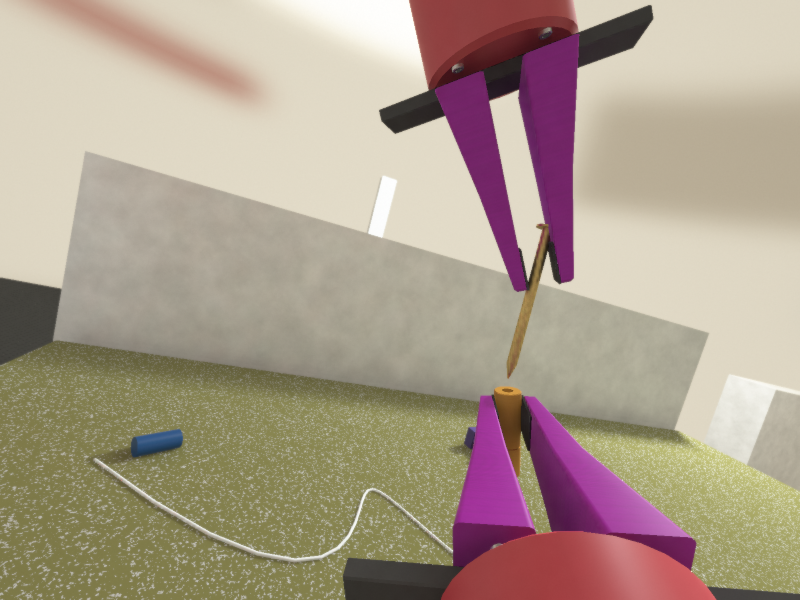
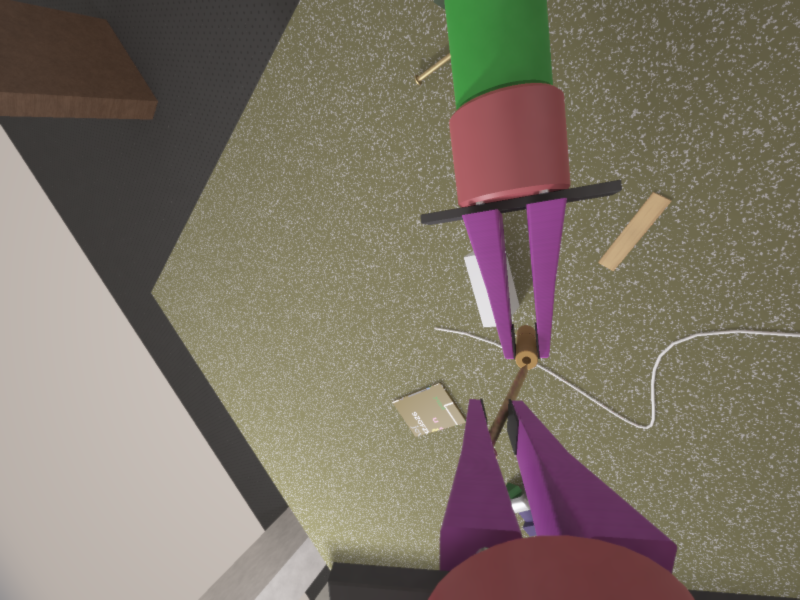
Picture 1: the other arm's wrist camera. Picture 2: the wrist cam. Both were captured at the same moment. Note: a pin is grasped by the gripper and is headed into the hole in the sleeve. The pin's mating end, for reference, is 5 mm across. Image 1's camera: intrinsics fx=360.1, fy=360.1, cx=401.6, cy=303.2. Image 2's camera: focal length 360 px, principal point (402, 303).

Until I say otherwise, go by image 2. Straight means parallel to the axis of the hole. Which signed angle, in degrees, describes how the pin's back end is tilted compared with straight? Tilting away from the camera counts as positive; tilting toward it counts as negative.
+4.1°
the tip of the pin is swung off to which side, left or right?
right
